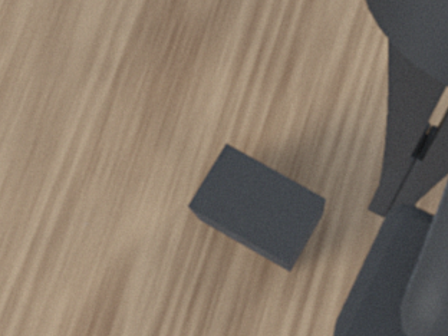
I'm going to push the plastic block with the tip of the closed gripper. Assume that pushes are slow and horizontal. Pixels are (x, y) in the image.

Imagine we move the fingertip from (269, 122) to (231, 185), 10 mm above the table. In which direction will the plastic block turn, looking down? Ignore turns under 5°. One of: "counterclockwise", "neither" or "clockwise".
counterclockwise
